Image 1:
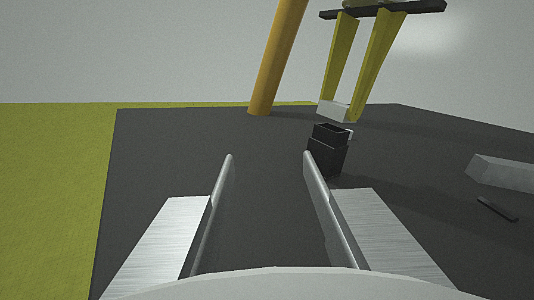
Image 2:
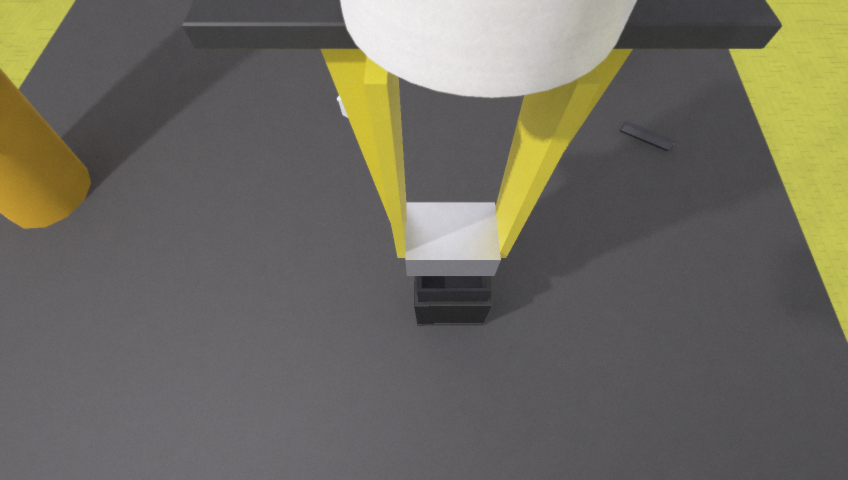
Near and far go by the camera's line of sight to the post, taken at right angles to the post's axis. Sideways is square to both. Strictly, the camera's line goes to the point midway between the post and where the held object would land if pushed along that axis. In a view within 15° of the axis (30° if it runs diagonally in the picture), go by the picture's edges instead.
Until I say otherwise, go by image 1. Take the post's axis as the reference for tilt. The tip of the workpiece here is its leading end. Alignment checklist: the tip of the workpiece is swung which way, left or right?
left
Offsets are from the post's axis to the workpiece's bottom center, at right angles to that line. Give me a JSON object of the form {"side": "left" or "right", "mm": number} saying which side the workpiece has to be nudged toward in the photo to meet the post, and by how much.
{"side": "left", "mm": 1.3}
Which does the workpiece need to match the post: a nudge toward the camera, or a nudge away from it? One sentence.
It needs a nudge toward the camera.
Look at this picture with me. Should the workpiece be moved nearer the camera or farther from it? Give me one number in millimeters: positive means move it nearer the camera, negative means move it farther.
+5.4 mm
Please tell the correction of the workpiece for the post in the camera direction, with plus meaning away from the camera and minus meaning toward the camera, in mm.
-5.4 mm
